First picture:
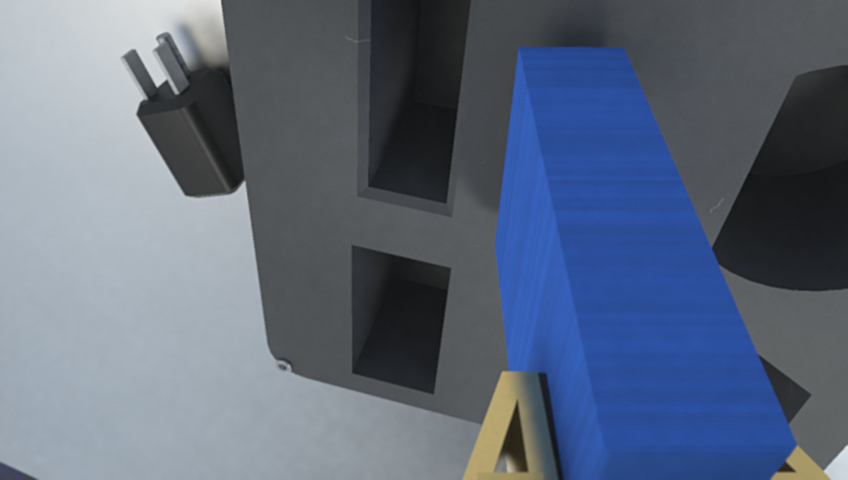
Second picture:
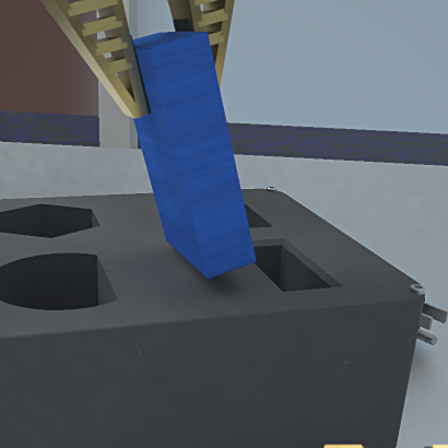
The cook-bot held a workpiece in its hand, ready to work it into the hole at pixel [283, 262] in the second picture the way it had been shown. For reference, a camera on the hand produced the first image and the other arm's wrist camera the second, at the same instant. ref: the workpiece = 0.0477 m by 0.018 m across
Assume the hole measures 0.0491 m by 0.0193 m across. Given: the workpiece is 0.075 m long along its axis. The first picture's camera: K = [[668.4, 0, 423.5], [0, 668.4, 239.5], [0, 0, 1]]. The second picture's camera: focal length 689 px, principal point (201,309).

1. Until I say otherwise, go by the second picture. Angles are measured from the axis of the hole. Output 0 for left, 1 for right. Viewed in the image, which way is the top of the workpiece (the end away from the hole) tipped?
0

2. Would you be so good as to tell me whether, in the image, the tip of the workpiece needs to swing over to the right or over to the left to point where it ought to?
It needs to swing 15° over to the left.

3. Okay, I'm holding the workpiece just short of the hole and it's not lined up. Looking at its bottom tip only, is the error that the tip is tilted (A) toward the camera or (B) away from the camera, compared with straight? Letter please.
B

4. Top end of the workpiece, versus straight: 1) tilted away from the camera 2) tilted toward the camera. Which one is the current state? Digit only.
2

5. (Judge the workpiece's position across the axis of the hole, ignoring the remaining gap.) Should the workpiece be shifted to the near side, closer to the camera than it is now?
No

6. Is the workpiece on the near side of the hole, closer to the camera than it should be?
Yes

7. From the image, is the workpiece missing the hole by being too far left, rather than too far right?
Yes

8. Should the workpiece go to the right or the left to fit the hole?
It should go to the right.

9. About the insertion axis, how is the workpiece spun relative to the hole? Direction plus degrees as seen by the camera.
CCW 3°
